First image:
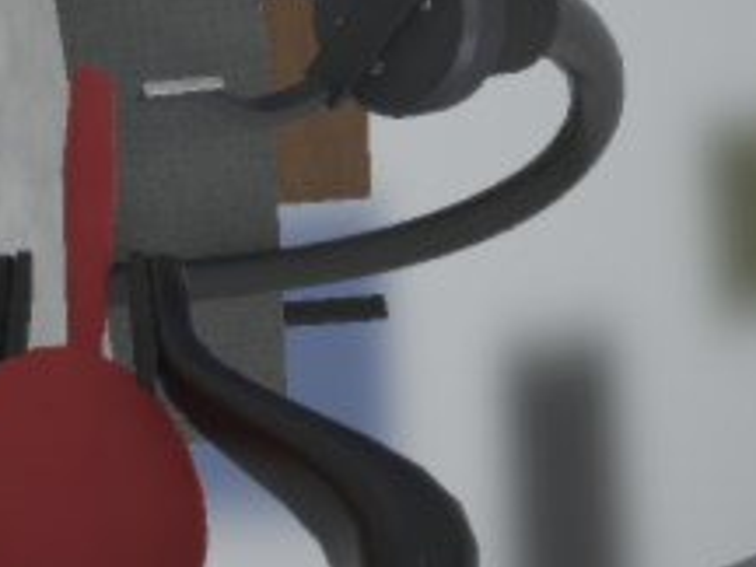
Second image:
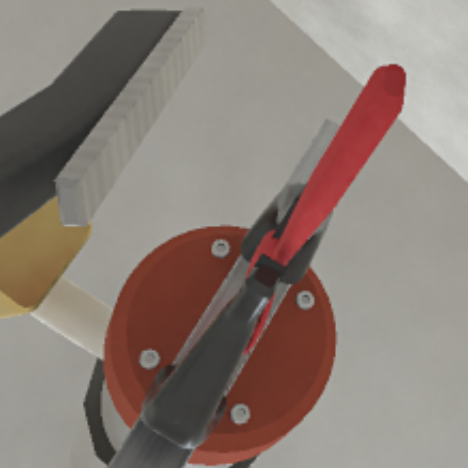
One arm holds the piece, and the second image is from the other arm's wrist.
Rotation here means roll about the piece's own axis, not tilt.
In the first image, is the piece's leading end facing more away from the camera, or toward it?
Away

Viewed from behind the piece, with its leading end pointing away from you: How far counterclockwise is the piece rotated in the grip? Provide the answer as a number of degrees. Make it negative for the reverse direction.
-21

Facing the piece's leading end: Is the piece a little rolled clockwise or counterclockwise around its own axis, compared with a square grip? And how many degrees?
Counterclockwise, 21 degrees

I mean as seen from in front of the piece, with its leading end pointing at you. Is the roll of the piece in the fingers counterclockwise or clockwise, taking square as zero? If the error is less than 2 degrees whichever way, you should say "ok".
Counterclockwise

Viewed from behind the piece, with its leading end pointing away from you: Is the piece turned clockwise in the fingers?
Yes

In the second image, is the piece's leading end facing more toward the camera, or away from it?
Toward
